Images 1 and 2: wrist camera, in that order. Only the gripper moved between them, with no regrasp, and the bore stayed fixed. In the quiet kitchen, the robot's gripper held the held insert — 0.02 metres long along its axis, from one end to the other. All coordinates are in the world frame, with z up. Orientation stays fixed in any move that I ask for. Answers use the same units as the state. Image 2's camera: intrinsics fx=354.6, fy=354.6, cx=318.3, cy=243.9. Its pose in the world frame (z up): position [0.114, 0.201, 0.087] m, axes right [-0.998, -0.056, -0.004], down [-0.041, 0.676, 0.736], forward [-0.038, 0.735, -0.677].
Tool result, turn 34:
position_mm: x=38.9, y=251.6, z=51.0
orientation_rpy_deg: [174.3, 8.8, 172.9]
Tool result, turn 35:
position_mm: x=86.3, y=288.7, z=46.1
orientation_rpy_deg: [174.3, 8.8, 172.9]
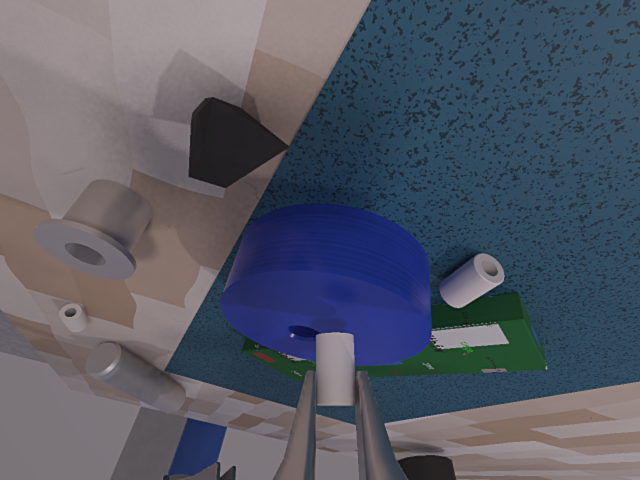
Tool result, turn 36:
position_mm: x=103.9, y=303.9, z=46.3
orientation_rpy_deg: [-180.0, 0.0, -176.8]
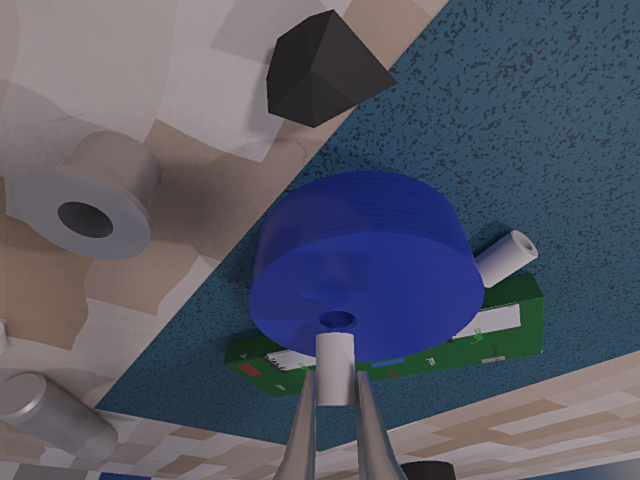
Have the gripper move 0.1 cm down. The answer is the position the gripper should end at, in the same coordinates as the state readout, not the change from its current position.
x=103.9, y=303.9, z=45.3

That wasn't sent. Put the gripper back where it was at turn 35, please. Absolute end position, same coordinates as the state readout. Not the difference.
x=86.3, y=288.7, z=46.1
